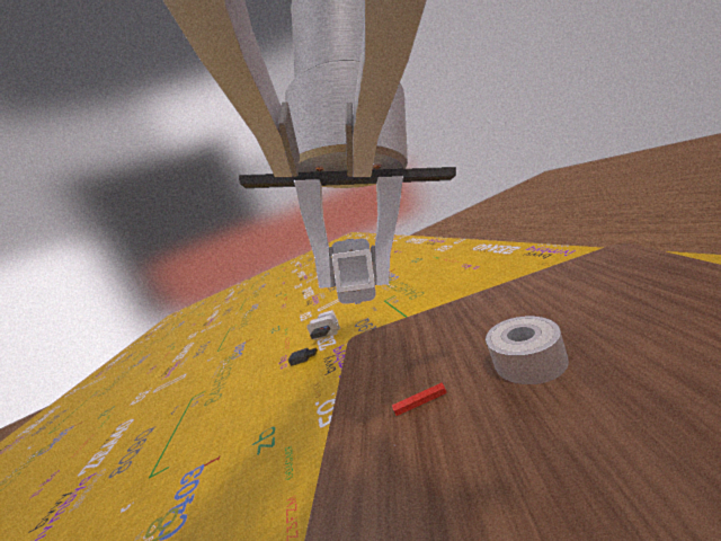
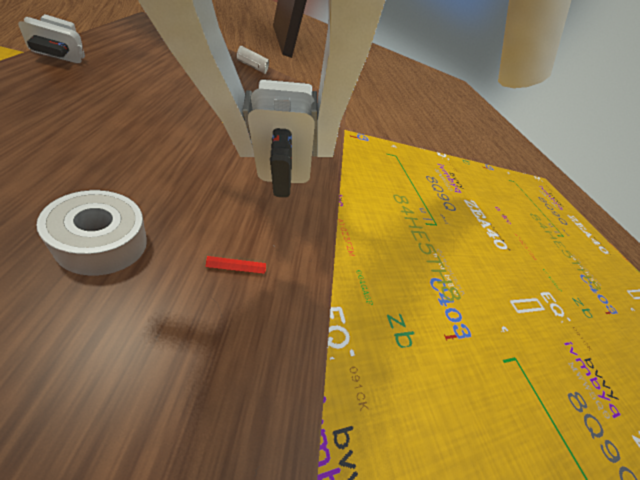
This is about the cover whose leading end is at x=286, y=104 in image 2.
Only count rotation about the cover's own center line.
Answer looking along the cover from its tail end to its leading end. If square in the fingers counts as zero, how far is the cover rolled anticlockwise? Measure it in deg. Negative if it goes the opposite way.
-5

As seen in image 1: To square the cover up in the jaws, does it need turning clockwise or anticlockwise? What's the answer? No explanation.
Clockwise
